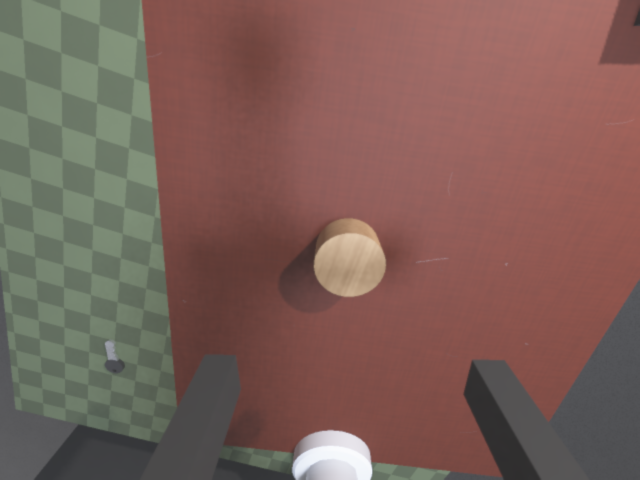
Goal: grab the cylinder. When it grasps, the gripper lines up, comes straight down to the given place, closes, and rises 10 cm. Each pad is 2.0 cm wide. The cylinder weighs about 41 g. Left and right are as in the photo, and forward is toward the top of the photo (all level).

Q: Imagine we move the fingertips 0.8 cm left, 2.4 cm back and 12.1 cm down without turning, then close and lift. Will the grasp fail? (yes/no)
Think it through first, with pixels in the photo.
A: Open fingertips: (272, 279) and (390, 280)
Their height above the table: 0.8 cm
Way in: clear.
The fingers overlap it by 2.4 cm from their tips.
They only catch its edge, so the first finger pushes it aside.
Answer: yes
